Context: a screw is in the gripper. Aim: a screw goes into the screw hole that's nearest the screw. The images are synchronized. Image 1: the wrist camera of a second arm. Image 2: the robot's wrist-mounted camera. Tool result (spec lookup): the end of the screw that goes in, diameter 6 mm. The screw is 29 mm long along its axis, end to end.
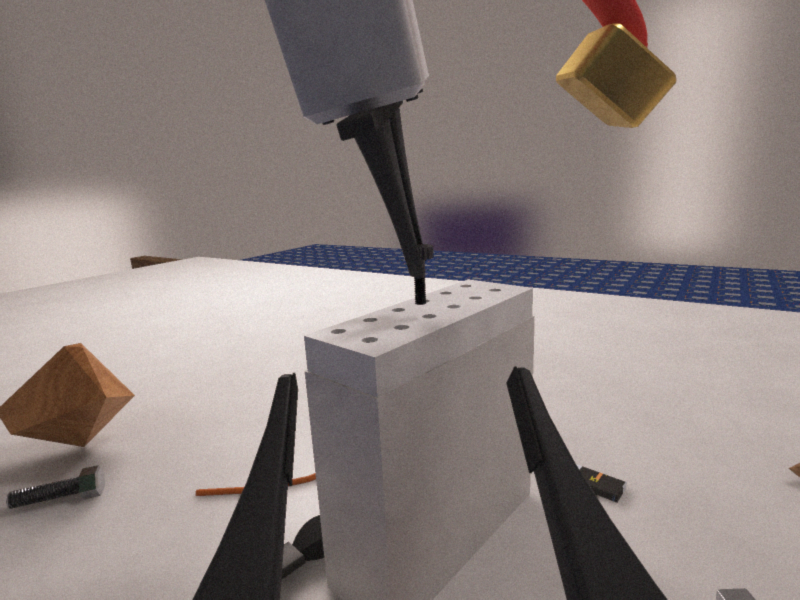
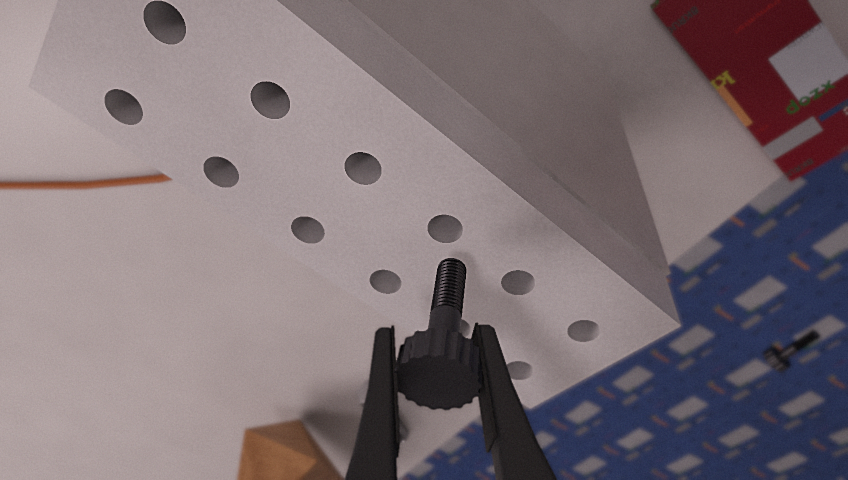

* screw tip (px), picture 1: [420, 303]
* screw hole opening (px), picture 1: [429, 316]
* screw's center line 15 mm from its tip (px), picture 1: [419, 274]
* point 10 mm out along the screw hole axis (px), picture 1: [428, 297]
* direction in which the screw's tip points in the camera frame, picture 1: [0.05, 0.97, 0.26]
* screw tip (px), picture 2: [452, 268]
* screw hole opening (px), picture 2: [445, 229]
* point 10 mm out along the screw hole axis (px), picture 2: [440, 260]
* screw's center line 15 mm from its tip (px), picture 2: [444, 322]
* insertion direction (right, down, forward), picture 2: [0.12, -0.62, 0.78]
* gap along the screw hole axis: 7.4 mm
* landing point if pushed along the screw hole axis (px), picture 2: [455, 245]
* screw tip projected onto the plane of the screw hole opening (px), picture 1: [421, 317]
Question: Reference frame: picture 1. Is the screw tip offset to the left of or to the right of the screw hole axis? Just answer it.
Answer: left
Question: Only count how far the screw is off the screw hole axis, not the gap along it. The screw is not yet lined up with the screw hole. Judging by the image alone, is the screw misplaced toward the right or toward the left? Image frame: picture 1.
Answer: Toward the left
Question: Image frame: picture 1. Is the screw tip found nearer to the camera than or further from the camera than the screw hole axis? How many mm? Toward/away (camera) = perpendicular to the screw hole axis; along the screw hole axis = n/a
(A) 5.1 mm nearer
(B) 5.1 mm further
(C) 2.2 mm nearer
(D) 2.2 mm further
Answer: C
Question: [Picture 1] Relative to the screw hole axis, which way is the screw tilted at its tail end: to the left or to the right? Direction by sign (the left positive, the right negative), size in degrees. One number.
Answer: 0
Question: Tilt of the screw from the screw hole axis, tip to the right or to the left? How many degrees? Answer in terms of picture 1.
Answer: 0 degrees
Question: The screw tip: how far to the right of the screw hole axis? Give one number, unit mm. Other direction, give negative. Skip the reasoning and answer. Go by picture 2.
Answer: 2.6
